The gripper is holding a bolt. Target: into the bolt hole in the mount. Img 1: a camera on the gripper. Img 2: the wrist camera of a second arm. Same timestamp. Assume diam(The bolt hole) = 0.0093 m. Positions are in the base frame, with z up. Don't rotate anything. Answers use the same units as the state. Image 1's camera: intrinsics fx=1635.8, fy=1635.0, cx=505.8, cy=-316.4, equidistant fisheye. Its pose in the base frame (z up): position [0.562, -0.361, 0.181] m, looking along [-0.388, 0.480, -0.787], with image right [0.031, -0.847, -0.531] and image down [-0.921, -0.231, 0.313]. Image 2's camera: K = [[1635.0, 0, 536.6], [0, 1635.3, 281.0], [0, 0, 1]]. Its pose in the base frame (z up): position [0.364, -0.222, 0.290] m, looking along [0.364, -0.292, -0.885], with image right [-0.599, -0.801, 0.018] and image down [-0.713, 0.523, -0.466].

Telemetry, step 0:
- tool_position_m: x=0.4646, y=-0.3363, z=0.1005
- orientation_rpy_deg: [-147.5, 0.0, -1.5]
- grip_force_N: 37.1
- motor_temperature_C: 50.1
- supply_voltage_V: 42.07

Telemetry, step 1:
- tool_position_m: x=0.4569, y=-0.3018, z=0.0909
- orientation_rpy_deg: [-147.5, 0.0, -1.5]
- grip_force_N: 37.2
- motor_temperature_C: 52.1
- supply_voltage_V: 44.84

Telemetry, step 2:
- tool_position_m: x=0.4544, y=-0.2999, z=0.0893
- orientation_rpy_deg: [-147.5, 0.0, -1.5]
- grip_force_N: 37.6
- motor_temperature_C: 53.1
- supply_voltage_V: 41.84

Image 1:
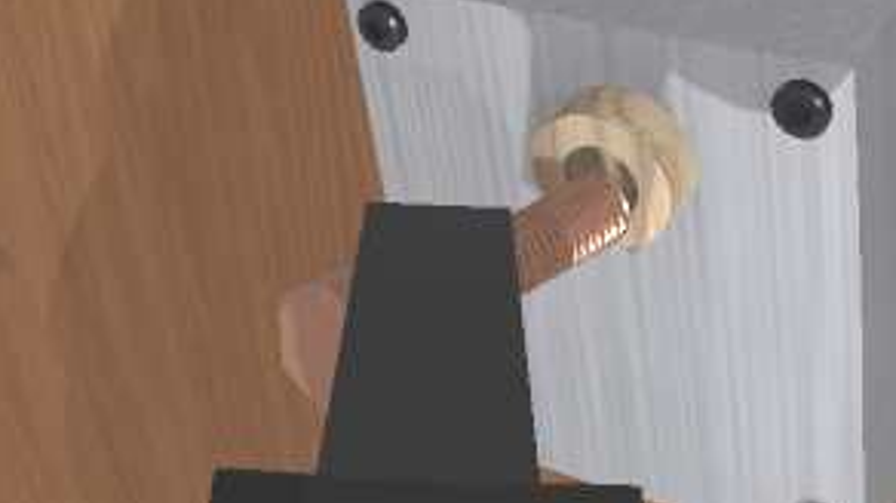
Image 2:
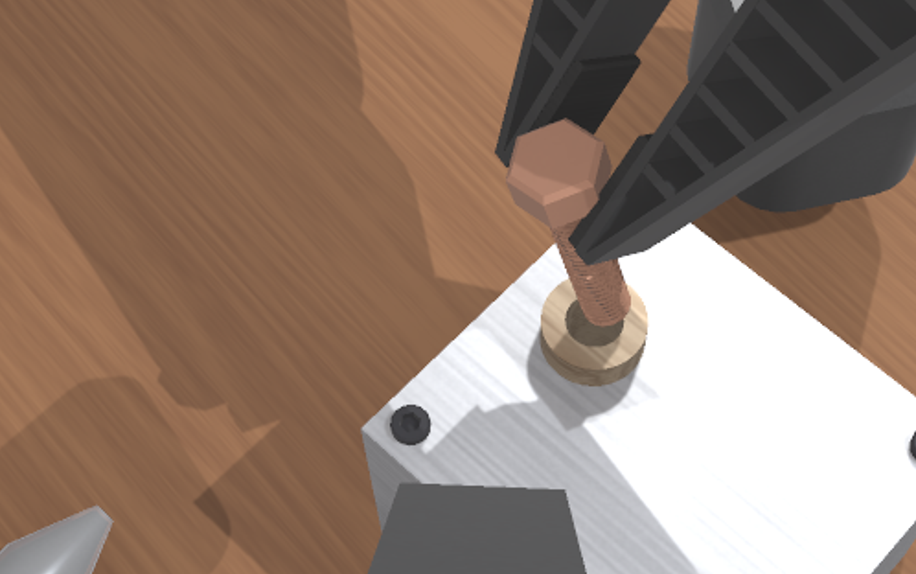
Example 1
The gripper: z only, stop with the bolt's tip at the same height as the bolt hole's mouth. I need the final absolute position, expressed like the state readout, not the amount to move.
x=0.4544, y=-0.2999, z=0.0860

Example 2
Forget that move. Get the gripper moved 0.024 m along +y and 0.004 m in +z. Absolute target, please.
x=0.4544, y=-0.2759, z=0.0933

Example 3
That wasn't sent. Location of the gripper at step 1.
x=0.4569, y=-0.3018, z=0.0909
